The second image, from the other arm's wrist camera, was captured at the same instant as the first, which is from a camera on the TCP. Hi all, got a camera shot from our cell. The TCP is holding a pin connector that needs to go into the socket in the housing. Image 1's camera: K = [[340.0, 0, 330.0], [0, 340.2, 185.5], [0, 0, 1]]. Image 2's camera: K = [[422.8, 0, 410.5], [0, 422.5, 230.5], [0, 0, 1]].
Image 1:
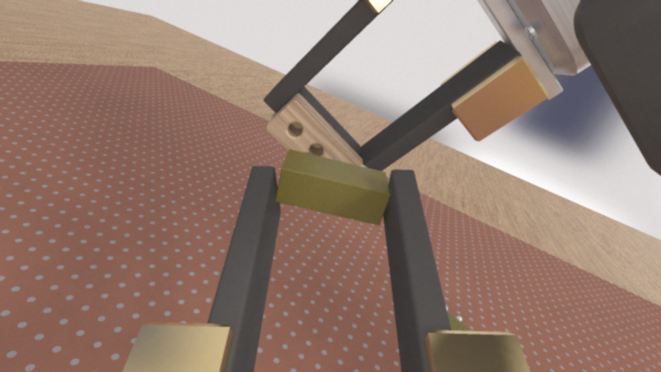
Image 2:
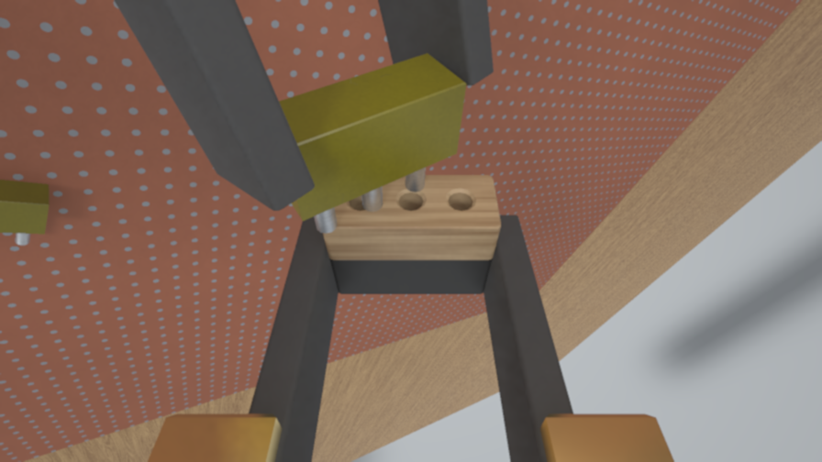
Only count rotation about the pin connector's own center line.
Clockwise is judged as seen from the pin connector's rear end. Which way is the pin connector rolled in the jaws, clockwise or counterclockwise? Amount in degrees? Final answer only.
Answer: clockwise, 13°
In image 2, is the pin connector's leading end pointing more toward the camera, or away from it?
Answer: away
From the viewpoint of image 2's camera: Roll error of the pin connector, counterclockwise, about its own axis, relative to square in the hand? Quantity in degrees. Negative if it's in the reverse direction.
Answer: -13
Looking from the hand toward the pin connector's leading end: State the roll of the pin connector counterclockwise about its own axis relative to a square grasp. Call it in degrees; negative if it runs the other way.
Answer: -13
